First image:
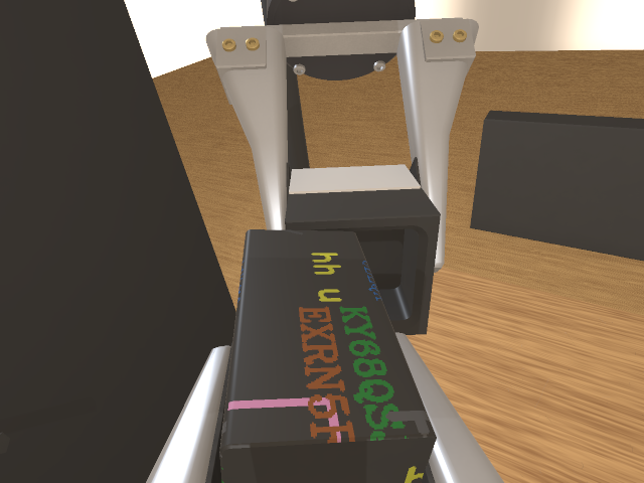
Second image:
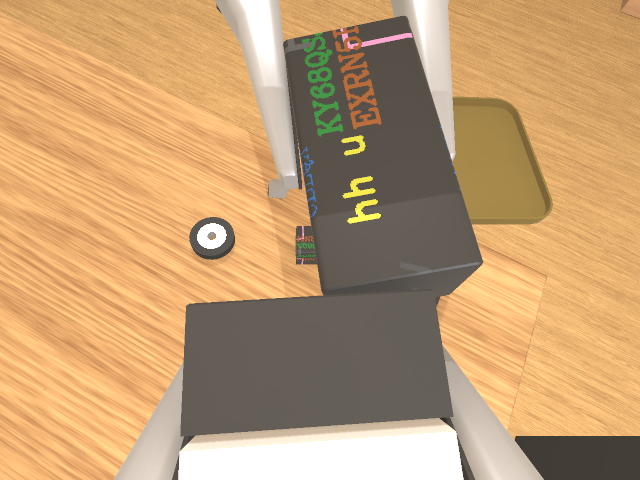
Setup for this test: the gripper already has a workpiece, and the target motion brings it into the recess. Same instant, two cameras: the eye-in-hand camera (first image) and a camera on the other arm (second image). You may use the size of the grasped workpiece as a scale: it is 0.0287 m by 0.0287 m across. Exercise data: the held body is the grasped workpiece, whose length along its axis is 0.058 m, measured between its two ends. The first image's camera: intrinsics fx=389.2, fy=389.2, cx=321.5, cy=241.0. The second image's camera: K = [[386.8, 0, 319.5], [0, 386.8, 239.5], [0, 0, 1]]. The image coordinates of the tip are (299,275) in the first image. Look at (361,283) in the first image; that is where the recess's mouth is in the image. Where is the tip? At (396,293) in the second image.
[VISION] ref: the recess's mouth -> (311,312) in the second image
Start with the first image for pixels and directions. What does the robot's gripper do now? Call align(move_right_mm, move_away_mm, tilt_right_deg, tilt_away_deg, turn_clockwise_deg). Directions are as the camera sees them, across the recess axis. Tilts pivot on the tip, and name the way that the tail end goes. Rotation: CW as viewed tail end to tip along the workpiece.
align(17.3, 5.6, -5, -2, -7)
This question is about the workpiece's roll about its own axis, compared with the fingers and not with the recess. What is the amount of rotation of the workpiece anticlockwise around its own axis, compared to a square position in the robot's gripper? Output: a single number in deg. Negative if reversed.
-7
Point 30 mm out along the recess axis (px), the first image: (377,361)
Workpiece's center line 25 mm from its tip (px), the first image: (306,340)
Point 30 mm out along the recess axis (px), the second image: (304,186)
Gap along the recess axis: 2.2 mm
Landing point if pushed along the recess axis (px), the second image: (397,303)
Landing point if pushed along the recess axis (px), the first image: (299,271)
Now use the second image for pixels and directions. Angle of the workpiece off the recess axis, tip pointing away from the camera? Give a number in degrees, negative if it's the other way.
-1
